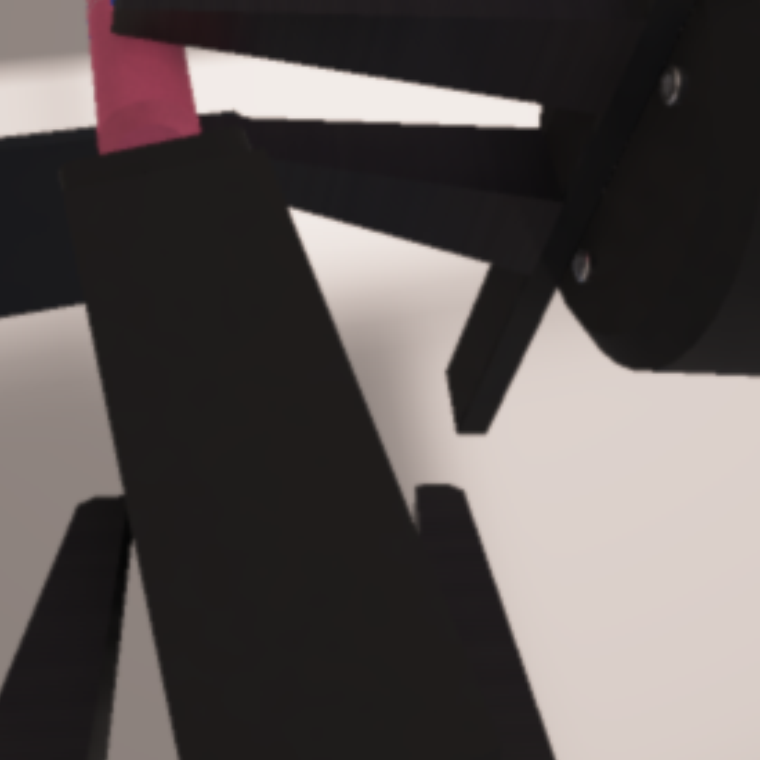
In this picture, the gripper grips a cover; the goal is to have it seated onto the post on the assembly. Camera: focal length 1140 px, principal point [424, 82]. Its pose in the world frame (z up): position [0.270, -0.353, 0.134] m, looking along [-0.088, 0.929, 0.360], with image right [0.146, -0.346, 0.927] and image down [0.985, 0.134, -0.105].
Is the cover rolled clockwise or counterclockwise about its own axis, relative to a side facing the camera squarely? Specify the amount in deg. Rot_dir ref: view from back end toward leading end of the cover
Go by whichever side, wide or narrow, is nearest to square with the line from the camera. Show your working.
Across its leading end, its midline runs from [73, 242] to [248, 201]
Square to the camera, that would run from [75, 247] to [248, 195]
So it's rolled about 5° clockwise
Answer: clockwise, 5°
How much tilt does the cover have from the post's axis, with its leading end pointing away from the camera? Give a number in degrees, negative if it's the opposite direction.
0
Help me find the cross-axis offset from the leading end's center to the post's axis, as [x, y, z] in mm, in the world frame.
[4.0, 4.3, 0.3]
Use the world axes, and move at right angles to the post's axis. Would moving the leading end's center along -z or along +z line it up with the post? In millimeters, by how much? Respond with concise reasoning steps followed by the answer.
Move right ≈ -0.3 mm, along [-0.01, -0.13, 0.99]
Move farther from the camera ≈ 5.8 mm, along [0.68, 0.73, 0.10]
z: -0.3 × 0.99 + 5.8 × 0.1 = 0.3 mm
Answer: +z, 0.3 mm
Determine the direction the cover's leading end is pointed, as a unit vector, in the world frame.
[-0.73, 0.68, -0.02]
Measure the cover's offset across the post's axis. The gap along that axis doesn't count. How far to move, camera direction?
5.8 mm away from the camera.
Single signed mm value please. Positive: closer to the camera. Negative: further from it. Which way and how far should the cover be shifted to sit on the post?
-5.8
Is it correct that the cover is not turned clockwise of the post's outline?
Yes
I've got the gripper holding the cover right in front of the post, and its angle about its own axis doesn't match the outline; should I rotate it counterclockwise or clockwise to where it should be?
Rotate it 3° clockwise.
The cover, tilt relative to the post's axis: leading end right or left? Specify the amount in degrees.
left, 6°
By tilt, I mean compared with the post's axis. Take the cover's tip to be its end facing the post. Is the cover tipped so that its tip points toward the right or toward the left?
Its tip points toward the left.
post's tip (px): [152, 164]
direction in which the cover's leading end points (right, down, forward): [-0.36, -0.63, 0.69]
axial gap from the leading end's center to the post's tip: 14.6 mm
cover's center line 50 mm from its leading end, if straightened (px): [232, 720]
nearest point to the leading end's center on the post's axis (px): [165, 258]
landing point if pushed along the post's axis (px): [150, 127]
